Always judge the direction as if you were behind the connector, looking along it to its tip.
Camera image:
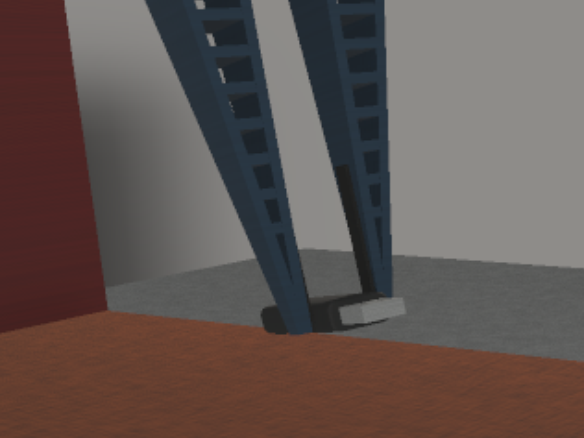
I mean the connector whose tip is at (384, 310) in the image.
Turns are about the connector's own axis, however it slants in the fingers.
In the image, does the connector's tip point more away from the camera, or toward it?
toward
